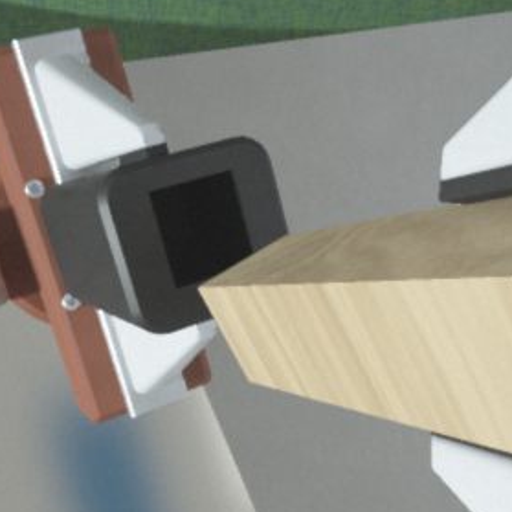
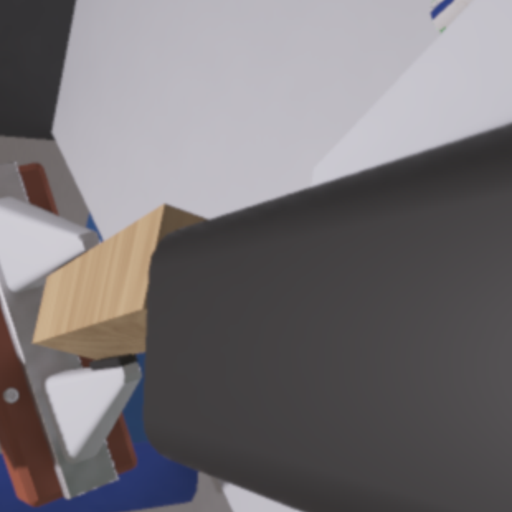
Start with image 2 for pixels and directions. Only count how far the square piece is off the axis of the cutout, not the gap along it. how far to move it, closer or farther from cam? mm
closer, 1.4 mm
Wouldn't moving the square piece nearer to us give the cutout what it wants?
Yes
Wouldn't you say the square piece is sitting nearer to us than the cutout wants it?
No
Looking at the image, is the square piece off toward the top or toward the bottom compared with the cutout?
It's off toward the top of the image.
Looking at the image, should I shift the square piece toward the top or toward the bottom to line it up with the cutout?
Shift it toward the bottom of the image.
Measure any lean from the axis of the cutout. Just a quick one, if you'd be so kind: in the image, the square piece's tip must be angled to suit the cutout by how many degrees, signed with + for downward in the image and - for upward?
+5°
